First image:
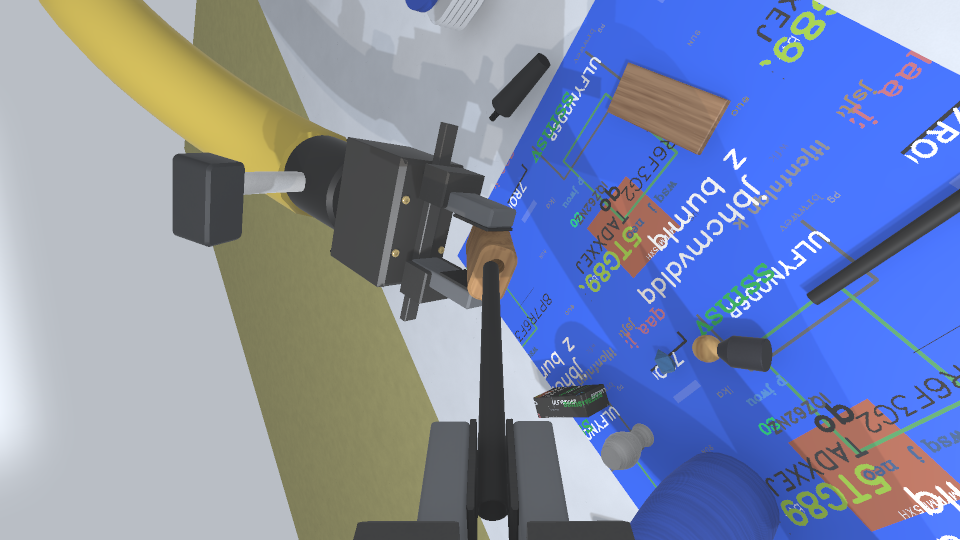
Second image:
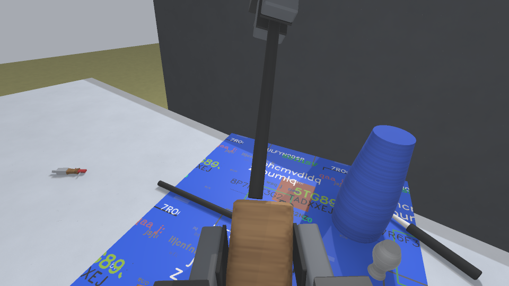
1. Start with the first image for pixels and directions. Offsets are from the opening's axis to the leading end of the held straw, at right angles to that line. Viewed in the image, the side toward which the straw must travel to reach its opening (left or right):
Right
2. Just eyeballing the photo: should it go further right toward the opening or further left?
It should go further right.
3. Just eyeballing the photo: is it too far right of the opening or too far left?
It's too far left.
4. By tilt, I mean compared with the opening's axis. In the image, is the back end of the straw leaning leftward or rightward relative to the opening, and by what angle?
Leftward, 4°
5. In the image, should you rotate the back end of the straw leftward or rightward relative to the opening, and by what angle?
Rightward, 4°
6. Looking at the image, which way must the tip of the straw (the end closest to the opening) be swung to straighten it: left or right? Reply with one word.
left
